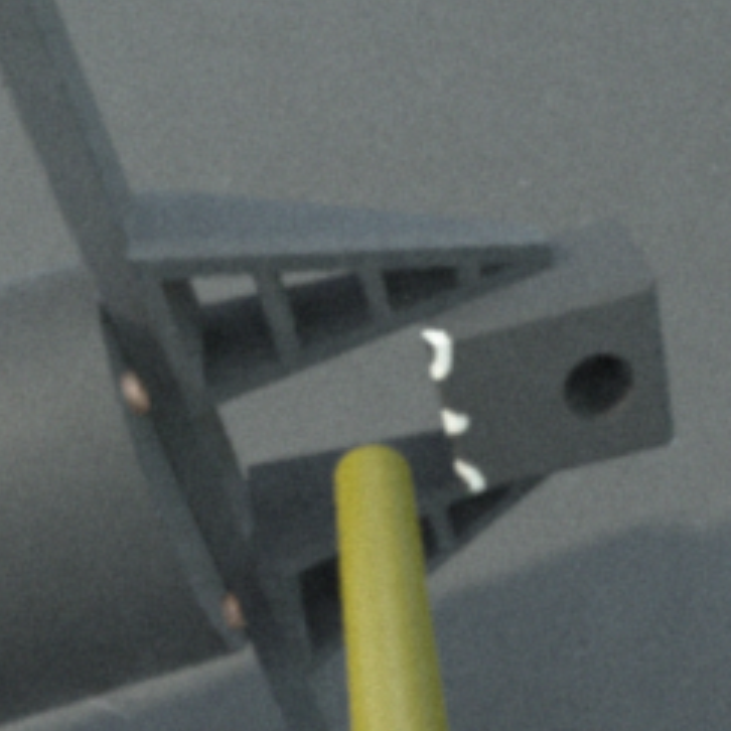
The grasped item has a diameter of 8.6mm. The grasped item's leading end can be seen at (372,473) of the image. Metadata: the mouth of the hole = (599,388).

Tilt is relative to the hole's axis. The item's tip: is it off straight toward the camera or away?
Toward, by 6°.

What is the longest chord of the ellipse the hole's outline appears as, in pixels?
76 px

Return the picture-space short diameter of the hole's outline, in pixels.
66 px

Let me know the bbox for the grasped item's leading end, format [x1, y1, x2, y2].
[341, 447, 403, 499]

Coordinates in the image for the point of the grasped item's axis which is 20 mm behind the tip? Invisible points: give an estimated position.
(384,585)

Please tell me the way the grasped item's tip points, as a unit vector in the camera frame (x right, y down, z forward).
[-0.10, -0.67, 0.73]

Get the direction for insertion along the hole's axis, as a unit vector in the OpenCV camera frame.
[-0.08, -0.60, 0.79]

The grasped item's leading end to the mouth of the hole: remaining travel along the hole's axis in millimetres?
17.7 mm

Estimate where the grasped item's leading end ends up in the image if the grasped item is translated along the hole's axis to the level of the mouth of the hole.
(368,405)

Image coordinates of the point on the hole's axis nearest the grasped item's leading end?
(628,454)
